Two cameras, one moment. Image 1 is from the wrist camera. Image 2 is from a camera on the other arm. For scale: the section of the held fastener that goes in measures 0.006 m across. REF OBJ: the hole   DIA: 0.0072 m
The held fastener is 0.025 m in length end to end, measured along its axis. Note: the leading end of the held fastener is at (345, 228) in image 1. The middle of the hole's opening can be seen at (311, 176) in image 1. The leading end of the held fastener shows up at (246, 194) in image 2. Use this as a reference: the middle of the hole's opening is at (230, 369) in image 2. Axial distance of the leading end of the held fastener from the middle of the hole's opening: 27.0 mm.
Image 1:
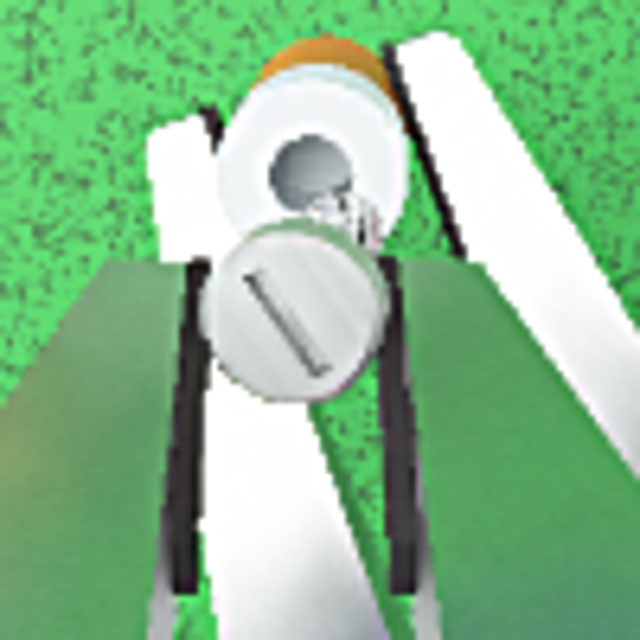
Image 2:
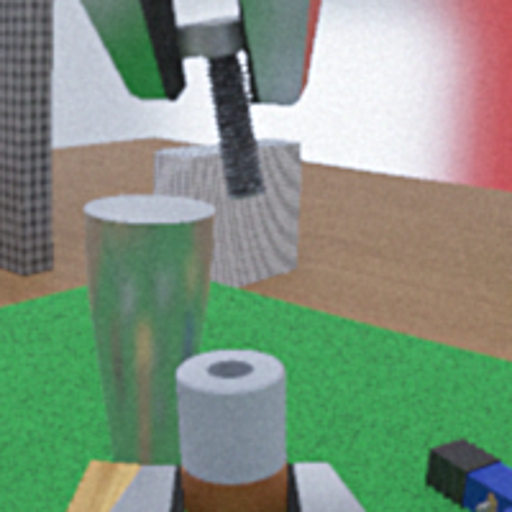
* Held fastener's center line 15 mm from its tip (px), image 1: (313, 281)
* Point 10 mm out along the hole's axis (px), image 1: (306, 194)
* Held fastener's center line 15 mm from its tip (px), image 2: (228, 89)
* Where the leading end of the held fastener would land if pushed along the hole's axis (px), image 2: (252, 371)
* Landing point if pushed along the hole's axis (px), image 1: (352, 175)
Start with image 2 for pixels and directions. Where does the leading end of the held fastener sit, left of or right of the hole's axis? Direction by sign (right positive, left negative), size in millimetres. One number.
3.3
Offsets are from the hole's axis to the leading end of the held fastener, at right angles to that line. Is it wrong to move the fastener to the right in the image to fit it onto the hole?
Yes
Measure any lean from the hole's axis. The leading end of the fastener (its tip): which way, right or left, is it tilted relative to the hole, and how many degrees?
Right, 8°
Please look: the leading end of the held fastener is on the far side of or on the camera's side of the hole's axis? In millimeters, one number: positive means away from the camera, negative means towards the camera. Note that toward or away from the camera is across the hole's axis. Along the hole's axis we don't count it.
-1.1
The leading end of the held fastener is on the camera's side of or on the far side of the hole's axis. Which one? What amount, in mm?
1.1 mm to the camera's side
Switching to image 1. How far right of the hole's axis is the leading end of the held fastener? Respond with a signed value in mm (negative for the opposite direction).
3.5
